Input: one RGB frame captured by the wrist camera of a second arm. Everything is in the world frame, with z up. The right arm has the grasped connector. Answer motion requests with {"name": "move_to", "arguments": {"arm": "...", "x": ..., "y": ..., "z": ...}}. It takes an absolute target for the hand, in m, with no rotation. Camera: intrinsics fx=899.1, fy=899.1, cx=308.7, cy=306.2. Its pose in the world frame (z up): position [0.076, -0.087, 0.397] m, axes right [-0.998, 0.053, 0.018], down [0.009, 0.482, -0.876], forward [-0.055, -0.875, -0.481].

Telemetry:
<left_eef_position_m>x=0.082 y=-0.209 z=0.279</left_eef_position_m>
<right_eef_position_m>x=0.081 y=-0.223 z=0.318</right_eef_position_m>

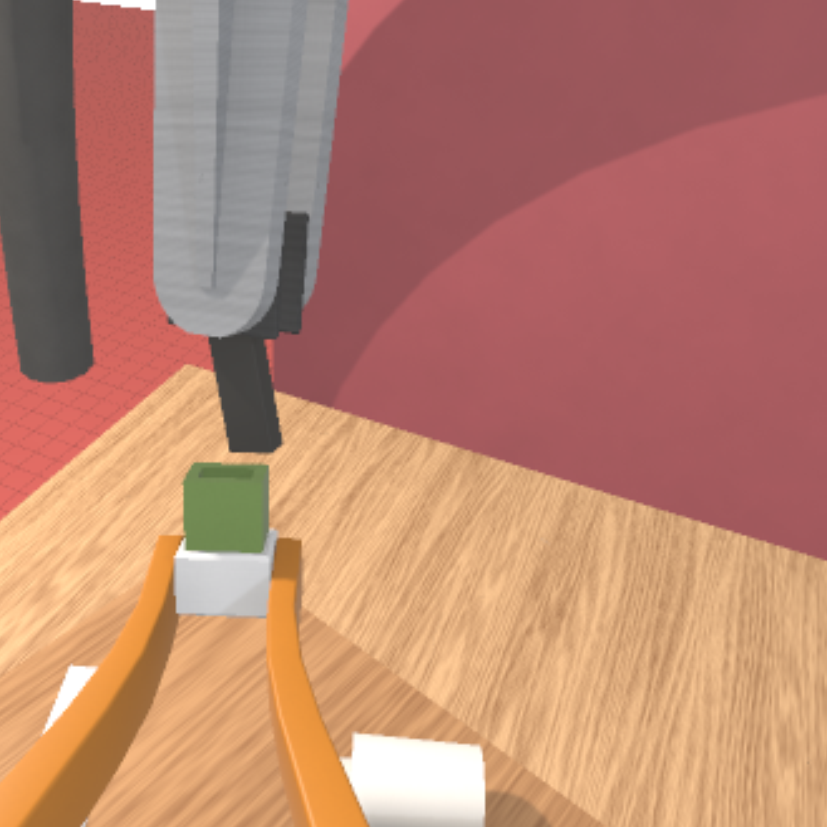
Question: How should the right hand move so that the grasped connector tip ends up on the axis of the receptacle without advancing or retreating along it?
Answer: {"name": "move_to", "arguments": {"arm": "right", "x": 0.086, "y": -0.217, "z": 0.320}}

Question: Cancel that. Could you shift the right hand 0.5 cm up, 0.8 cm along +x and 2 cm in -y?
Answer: {"name": "move_to", "arguments": {"arm": "right", "x": 0.089, "y": -0.243, "z": 0.323}}
